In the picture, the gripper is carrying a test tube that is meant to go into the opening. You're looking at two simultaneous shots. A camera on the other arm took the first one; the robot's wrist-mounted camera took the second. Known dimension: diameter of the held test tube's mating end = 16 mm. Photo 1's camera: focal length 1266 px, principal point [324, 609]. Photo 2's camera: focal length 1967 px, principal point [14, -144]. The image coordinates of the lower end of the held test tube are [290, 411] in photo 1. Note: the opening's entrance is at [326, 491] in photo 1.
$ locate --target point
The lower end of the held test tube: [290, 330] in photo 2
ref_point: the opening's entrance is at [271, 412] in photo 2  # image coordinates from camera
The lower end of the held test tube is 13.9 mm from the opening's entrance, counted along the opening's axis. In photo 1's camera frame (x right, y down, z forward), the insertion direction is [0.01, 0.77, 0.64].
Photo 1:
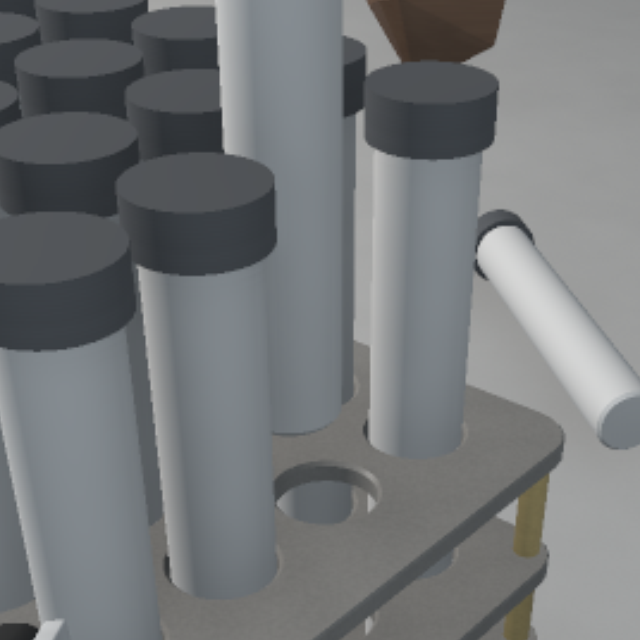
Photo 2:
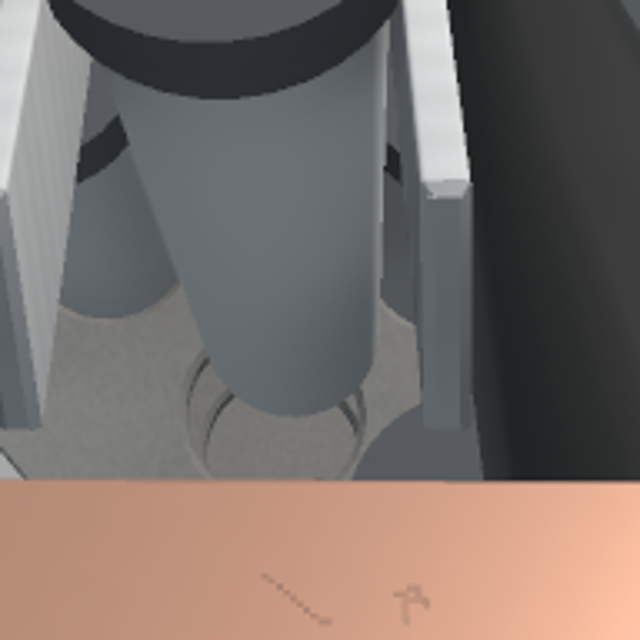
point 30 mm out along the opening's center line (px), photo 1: [324, 322]
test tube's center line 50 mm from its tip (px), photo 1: [281, 79]
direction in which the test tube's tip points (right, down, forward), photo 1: [0.01, 0.77, 0.64]
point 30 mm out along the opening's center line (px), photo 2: [256, 352]
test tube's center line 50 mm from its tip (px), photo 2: [266, 180]
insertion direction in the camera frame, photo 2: [0.16, 0.42, 0.89]
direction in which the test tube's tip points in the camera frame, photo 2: [0.16, 0.42, 0.89]
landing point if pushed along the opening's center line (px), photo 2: [295, 359]
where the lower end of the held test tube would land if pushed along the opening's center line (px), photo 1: [292, 485]

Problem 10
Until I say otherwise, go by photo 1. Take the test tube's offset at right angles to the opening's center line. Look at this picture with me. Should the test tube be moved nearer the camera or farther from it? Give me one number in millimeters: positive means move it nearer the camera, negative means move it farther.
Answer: +1.9 mm
